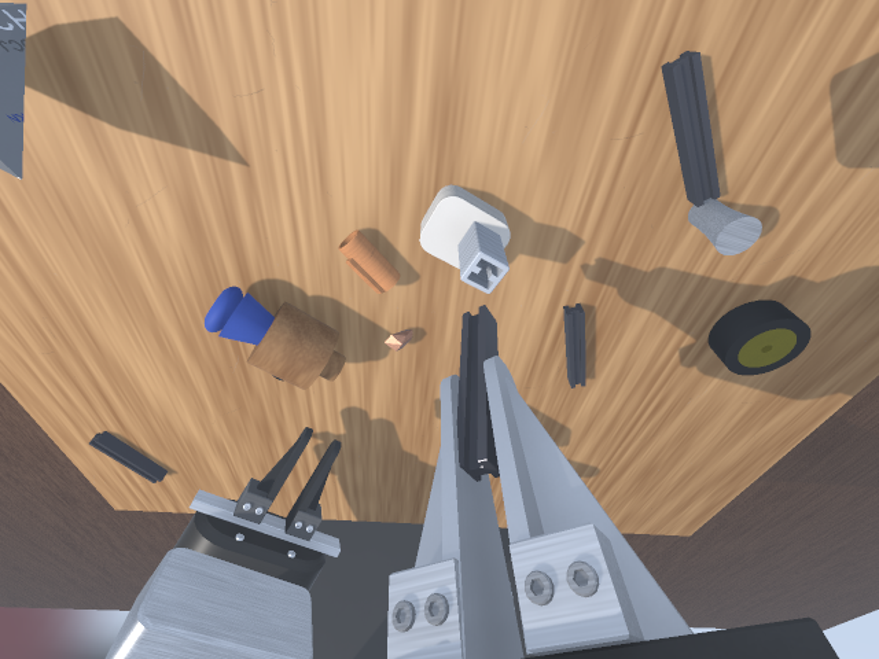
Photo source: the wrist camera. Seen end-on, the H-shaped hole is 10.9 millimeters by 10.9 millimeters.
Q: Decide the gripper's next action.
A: Tilt the grasped peg's tail end 5° right and 3° to the near side, pivoting on its tip. Turn it 27° counterclockwise, as seen from its tail end. Shift the grasped peg 4.7 mm right and 6.8 mm to the near side. Then guide it straight in.

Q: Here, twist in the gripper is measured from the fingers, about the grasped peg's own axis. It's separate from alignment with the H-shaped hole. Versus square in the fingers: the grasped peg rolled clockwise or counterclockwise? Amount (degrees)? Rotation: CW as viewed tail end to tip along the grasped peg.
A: 0°

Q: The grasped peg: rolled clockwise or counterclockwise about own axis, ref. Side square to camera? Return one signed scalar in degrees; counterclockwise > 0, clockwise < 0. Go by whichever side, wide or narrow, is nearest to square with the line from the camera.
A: 29

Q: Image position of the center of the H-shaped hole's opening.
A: (484, 274)

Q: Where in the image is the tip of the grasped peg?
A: (479, 317)

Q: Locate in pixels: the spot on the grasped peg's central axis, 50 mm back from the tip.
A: (479, 430)

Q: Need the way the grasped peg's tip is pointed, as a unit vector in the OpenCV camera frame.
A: [0.08, -0.68, 0.73]

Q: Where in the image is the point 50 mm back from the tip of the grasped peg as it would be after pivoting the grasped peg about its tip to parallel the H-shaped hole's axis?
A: (494, 423)

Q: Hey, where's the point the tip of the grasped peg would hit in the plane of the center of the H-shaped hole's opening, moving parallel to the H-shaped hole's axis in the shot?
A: (475, 289)
